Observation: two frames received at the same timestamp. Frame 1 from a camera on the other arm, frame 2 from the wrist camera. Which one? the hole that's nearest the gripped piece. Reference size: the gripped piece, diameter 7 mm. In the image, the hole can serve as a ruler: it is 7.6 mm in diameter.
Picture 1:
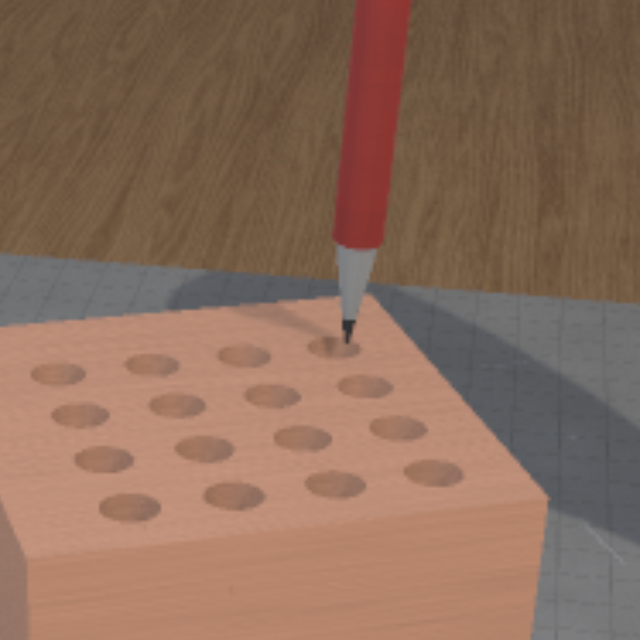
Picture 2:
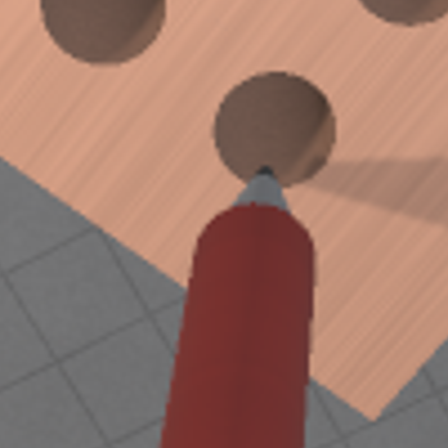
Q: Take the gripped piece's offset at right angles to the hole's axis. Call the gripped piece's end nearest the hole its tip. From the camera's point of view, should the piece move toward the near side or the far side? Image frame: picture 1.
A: Toward the near side.
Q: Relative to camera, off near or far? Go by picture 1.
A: Far
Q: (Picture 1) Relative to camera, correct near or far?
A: Near
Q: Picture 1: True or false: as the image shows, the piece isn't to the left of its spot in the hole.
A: True
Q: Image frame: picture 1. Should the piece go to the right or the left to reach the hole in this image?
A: The left
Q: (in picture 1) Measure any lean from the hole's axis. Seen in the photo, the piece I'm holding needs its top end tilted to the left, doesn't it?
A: Yes
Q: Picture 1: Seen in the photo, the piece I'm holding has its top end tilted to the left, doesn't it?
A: No
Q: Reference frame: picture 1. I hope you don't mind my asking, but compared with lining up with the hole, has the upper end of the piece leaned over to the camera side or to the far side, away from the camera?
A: Camera side
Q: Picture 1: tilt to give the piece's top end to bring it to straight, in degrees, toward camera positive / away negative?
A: -3.3°
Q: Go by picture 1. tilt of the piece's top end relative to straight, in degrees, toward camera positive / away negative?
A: +3.3°
